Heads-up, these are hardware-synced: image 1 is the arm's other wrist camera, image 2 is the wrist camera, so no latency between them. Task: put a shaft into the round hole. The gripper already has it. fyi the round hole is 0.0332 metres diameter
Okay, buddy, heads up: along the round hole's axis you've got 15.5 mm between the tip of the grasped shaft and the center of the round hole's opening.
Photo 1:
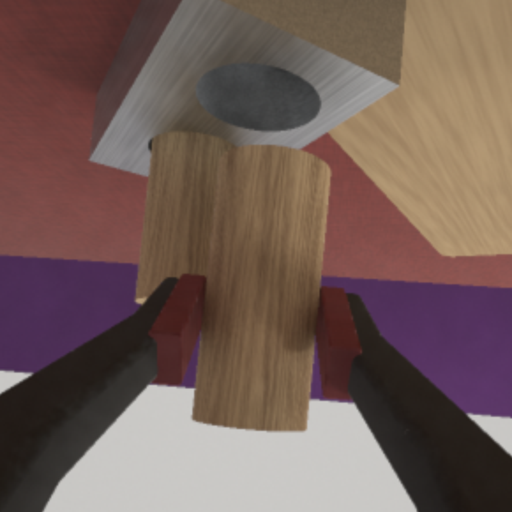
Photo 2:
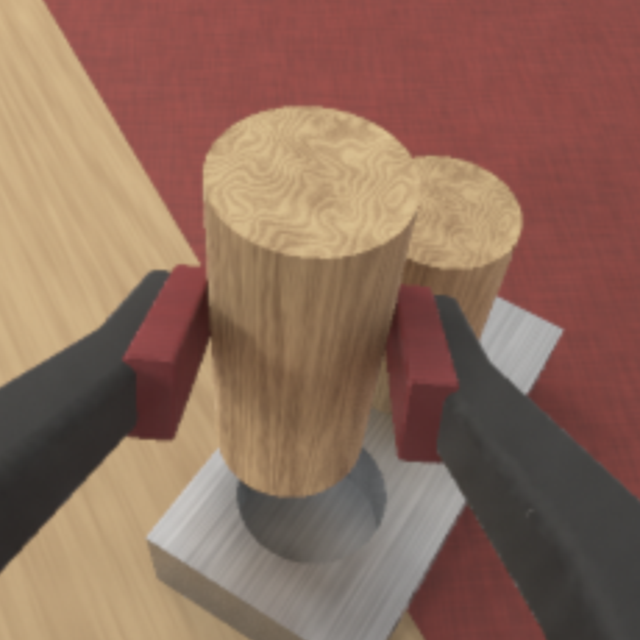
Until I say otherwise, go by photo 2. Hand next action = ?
Move the shaft 6.0 mm right and 6.0 mm to the near side. Then guide it straight in.
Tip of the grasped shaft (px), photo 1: (275, 169)
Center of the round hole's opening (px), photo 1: (258, 101)
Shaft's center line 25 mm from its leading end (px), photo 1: (266, 259)
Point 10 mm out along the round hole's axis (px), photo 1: (255, 137)
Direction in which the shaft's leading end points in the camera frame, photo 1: [0.10, -0.99, 0.06]
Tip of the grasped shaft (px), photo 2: (290, 431)
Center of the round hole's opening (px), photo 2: (312, 492)
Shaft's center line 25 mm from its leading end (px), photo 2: (296, 361)
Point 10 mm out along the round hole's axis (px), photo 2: (314, 471)
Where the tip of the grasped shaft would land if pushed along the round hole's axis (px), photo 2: (287, 465)
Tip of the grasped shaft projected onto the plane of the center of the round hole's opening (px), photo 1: (280, 115)
